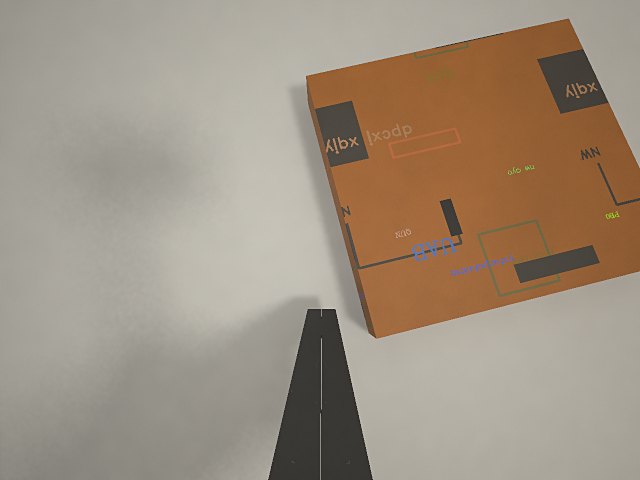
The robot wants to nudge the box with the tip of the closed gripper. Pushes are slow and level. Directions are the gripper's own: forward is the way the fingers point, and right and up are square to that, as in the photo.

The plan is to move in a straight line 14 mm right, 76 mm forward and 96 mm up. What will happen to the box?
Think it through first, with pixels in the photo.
The push goes from [321, 315] to [344, 115].
In the photo, it goes mostly up.
The center of mass is at [471, 171].
The push's line passes left of the center of mass.
Pushing up, left of the center of mass, turns it clockwise.
Answer: It slides, and turns clockwise by about 15° (seen from above).
